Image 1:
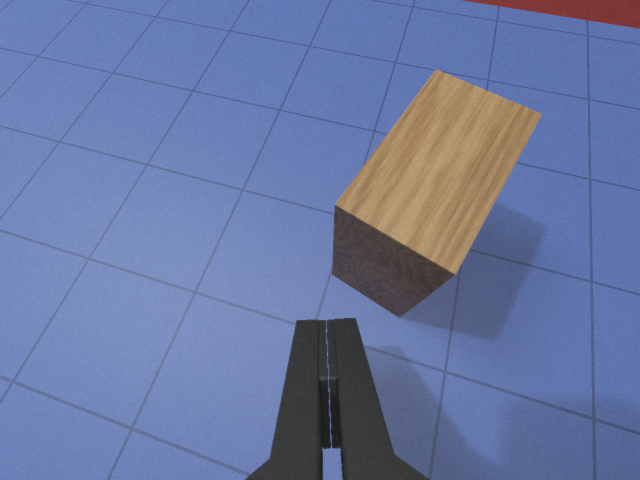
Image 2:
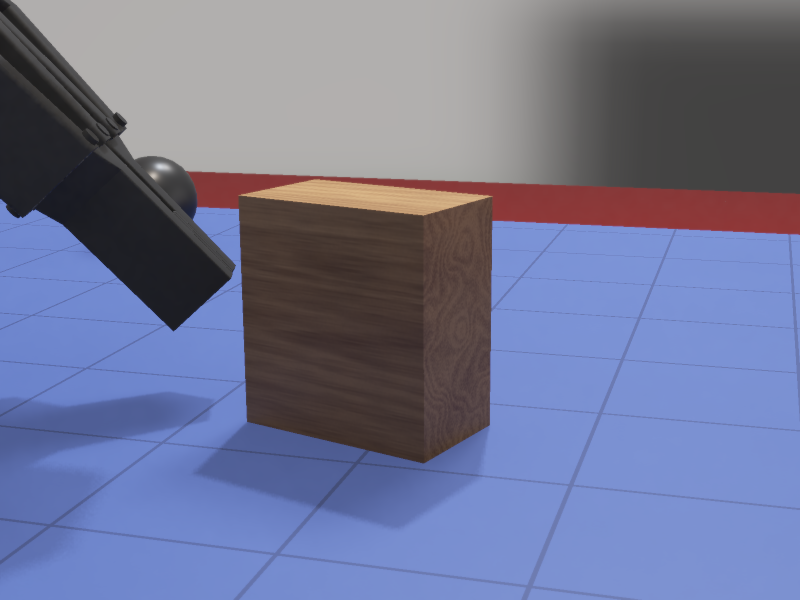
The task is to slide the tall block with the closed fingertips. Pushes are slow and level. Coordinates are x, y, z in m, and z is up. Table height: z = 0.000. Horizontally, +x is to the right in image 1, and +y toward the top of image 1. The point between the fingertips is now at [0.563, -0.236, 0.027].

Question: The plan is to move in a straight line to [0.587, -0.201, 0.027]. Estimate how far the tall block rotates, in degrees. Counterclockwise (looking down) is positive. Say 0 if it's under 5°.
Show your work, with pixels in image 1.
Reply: The push goes from [327, 350] to [392, 242].
In image 1, it goes mostly up.
The center of mass is at [415, 211]. Projected to the push's height, it's at [412, 215].
The push's line passes through the center of mass.
Pushing up, through the center of mass, slides it with almost no turn.
Answer: 0
